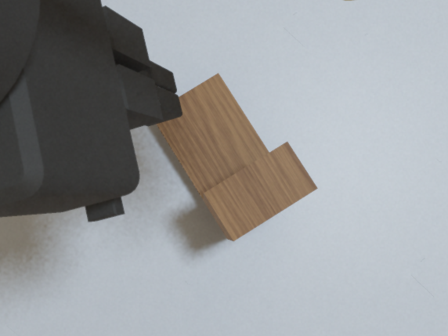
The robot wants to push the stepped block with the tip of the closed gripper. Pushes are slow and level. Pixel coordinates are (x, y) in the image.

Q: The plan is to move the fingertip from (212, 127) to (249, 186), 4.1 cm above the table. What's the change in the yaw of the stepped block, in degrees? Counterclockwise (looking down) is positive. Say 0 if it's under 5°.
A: 0
